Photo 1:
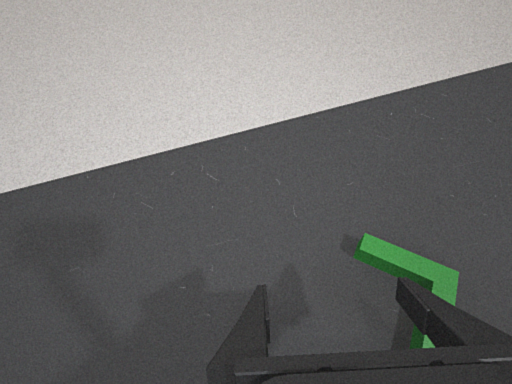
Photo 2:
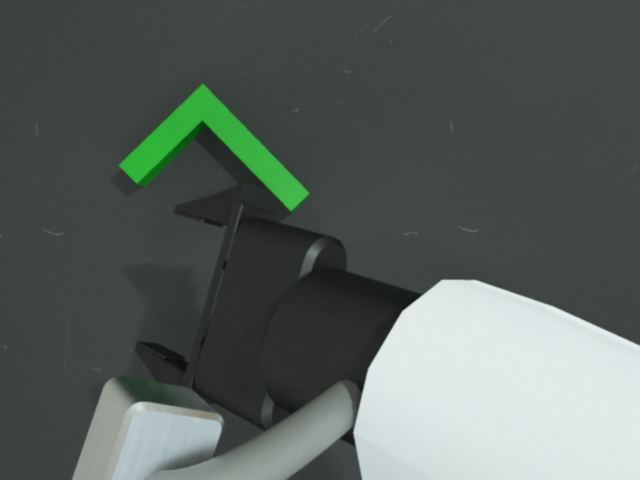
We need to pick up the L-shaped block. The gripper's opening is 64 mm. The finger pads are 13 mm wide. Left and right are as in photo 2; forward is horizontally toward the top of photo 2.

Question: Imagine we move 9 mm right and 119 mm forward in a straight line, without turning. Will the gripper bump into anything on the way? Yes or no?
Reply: No
